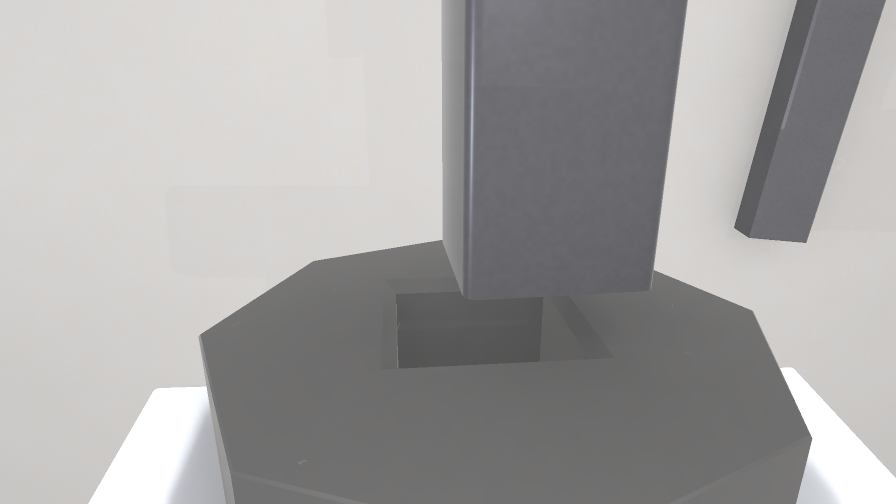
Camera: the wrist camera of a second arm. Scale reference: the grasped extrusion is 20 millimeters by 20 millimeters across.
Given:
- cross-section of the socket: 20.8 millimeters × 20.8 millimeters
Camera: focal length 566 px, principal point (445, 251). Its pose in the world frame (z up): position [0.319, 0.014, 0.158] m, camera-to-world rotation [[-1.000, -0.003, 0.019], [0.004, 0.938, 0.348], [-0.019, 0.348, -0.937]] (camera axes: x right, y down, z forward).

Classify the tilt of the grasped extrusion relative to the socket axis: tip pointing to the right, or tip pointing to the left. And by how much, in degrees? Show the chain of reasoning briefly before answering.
Tip at (535, 261)
20 mm back along its center line: (545, 84)
If it were straight, that would be at (544, 84)
The difference has a component of 0.1 px to the right
At about 9.58 px/mm, that's 0.1 / 9.58 = 0.0 mm
Its tail end leans asin(0.0 / 20) = 0° that way
=> 0 degrees
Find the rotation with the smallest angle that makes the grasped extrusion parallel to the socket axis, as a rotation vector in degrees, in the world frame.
[0, 0, 0]
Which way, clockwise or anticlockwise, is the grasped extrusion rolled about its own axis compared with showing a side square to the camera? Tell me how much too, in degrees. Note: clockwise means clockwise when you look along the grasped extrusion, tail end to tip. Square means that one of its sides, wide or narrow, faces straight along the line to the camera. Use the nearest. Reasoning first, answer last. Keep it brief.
Across its tip, its midline runs from (451, 265) to (617, 257)
Square to the camera, that would run from (451, 256) to (623, 266)
So it's rolled about 17° anticlockwise
=> Anticlockwise, 17 degrees
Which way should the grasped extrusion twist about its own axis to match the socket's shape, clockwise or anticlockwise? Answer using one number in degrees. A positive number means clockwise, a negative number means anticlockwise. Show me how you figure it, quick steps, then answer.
Across its tip, its midline runs from (451, 265) to (617, 257)
Matched to the socket, that would run from (450, 264) to (618, 258)
So it's rolled about 2° anticlockwise
=> 2
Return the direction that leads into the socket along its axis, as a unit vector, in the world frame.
[0.00, 1.00, 0.02]
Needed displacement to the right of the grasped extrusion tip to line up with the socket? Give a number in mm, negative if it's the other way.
-6.1
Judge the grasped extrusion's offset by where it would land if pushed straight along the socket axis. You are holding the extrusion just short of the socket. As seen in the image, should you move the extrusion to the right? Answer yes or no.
No
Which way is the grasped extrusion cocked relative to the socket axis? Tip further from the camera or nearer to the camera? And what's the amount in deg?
0 degrees
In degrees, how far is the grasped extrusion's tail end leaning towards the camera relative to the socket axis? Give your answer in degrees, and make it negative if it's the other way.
0
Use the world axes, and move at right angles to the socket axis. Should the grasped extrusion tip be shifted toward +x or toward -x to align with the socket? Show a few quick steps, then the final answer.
Move to the right ≈ -6.1 mm, along [-1.00, 0.00, 0.10]
Move further from the camera ≈ -0.6 mm, along [-0.10, 0.02, -0.99]
x: -6.1 × -1.0 + -0.6 × -0.1 = 6.2 mm
=> +x
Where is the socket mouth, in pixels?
(482, 312)
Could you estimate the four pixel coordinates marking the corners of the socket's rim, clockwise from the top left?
(395, 283), (544, 277), (594, 351), (396, 360)
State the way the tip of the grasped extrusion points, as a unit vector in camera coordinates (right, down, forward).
[0.00, 0.94, 0.33]
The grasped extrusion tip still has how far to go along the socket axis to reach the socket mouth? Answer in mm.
6.7 mm
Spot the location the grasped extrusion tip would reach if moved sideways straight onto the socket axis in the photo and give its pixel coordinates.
(483, 261)
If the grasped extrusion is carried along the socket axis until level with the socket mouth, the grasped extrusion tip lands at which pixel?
(533, 313)
